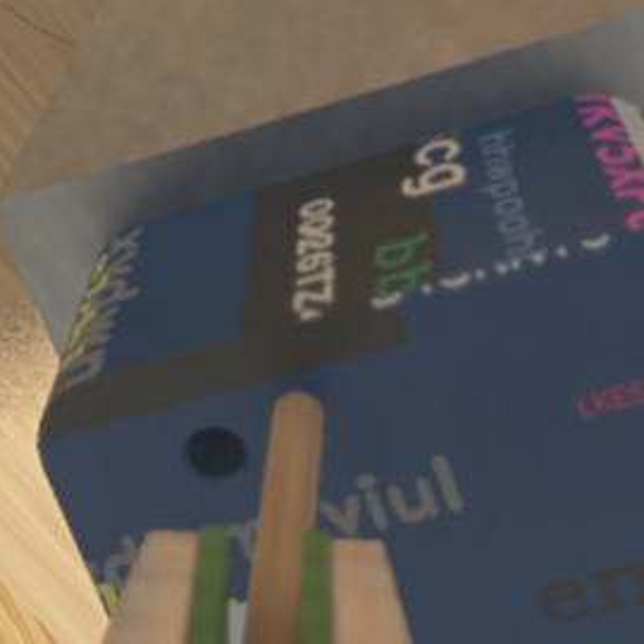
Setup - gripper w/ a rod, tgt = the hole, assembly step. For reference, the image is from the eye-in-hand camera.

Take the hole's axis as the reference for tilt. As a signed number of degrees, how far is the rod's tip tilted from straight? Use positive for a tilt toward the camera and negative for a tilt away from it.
+2°
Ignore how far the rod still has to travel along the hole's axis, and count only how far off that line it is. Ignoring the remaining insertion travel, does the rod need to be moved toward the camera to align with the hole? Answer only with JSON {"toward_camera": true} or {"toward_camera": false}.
{"toward_camera": false}
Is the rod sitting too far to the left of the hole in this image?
No
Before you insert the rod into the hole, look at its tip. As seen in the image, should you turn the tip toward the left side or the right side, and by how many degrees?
The left side, 3 degrees
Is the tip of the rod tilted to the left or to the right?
The tip is tilted to the right.
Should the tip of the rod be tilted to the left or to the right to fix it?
The tip should be tilted to the left.
